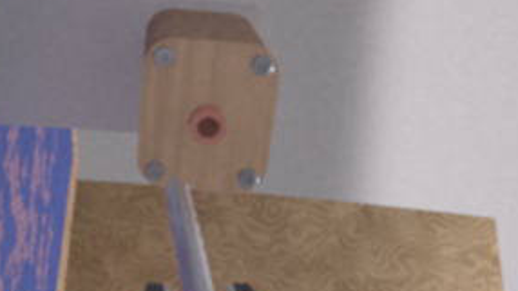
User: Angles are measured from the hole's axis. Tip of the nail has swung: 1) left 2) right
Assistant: 1

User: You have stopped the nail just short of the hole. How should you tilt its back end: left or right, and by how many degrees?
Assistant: Left, 4°

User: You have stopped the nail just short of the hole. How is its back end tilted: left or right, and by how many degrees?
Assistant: Right, 4°

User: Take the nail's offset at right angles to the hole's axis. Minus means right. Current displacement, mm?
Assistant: 10 mm

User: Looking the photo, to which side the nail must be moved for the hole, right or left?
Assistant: Right

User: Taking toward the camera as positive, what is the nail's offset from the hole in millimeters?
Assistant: 2 mm

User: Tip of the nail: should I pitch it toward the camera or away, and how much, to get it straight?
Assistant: Away, 4°
